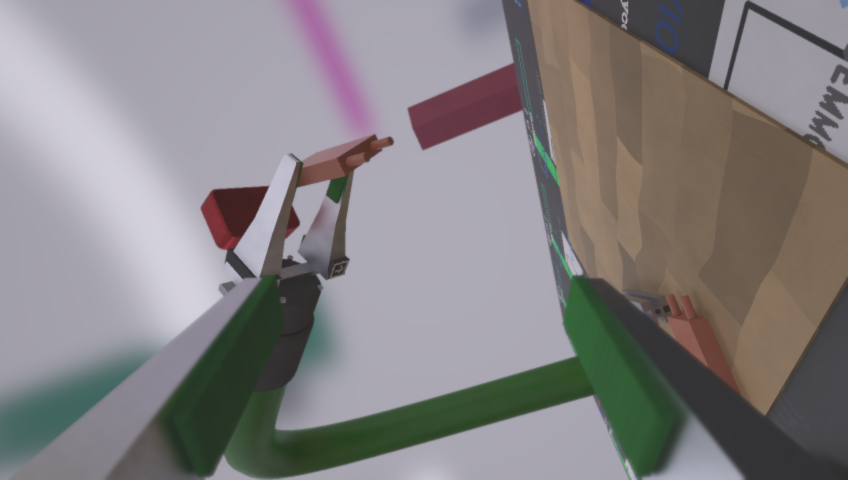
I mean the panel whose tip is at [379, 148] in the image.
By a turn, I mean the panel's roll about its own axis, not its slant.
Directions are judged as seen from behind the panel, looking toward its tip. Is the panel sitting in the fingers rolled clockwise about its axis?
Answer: yes

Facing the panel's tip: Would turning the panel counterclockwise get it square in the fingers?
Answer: no

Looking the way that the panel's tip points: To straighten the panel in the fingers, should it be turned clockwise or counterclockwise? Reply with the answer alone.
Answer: counterclockwise
